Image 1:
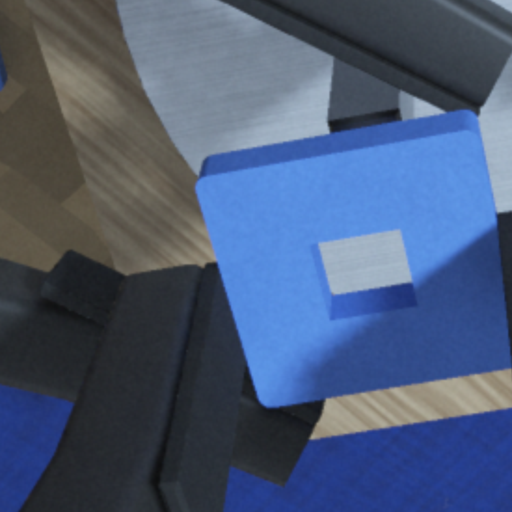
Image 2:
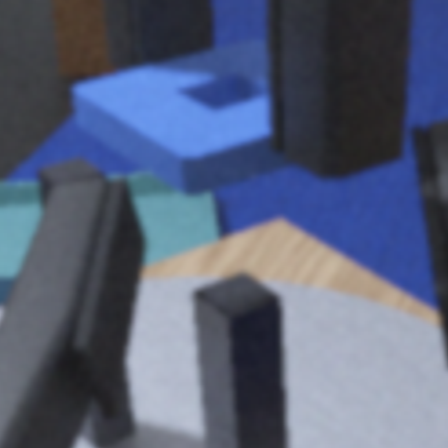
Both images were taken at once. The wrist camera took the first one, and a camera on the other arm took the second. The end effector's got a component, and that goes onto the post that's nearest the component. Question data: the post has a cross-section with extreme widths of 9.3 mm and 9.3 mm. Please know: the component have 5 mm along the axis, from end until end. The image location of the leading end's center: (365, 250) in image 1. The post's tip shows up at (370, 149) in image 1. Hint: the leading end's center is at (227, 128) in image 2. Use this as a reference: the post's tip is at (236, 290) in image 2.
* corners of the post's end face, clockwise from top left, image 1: (332, 126), (395, 115), (407, 171), (346, 182)
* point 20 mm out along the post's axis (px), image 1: (366, 229)
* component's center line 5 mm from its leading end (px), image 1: (364, 274)
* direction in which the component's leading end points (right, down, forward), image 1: [0.00, -0.47, 0.88]
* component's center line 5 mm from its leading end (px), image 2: (225, 93)
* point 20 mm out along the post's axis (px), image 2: (228, 160)
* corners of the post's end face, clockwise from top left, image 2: (197, 287), (244, 270), (276, 292), (228, 310)
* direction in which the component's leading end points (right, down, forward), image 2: [0.03, 0.93, 0.36]
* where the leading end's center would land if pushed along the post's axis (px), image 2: (237, 289)
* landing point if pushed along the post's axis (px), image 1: (370, 150)
